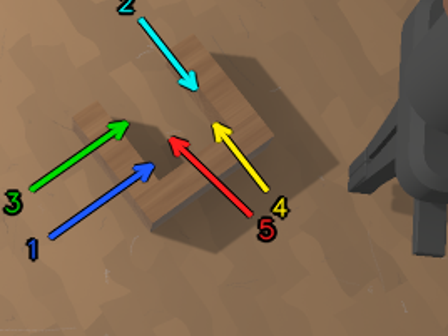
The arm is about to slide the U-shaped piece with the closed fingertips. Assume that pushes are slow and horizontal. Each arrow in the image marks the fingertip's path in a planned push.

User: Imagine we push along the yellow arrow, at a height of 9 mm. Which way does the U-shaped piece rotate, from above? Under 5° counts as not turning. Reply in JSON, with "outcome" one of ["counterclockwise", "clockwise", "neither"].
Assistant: {"outcome": "counterclockwise"}
